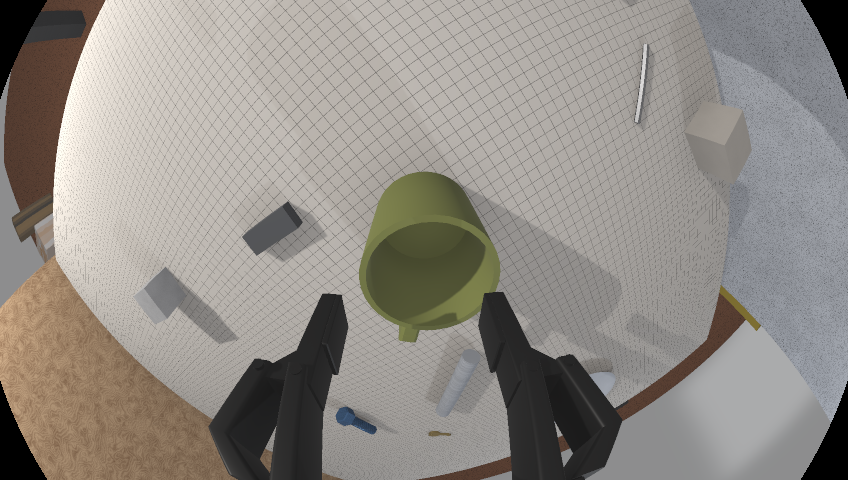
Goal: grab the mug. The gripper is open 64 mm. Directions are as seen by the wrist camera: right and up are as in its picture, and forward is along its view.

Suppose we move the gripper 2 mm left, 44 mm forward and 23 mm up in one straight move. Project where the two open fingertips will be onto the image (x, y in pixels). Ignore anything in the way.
(360, 256) and (464, 255)

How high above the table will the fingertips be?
46 mm

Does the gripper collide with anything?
Yes

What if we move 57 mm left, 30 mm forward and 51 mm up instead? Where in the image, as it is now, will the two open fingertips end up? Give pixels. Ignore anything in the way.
(272, 211) and (372, 208)

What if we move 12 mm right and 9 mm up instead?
(370, 292) and (506, 289)
